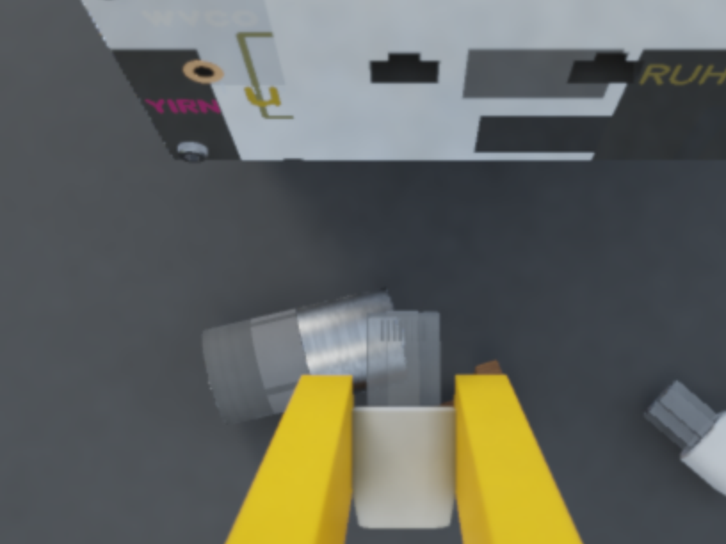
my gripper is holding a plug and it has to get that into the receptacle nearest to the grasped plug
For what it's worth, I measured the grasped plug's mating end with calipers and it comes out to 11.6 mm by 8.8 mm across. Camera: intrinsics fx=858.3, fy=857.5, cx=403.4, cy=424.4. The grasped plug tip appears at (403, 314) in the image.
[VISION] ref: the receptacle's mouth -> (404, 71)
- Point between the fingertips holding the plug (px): (403, 424)
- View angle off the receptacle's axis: 59 deg
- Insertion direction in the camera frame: [0.00, -0.99, 0.15]
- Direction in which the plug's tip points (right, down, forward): [-0.01, -1.00, -0.01]
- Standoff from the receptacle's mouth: 46 mm
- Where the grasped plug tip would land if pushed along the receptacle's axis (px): (403, 56)
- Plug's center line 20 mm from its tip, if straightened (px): (403, 436)
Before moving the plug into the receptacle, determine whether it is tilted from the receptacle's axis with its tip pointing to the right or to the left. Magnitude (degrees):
0 deg
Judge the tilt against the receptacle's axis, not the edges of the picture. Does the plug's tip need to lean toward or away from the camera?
It needs to lean away from the camera.
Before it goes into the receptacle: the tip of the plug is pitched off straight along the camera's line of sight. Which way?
Toward the lens
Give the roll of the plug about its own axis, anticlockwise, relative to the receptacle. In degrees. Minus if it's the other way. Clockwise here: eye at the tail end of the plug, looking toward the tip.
0
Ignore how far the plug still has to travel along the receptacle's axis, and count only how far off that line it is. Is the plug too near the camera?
Yes
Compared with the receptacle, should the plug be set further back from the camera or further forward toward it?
Further back
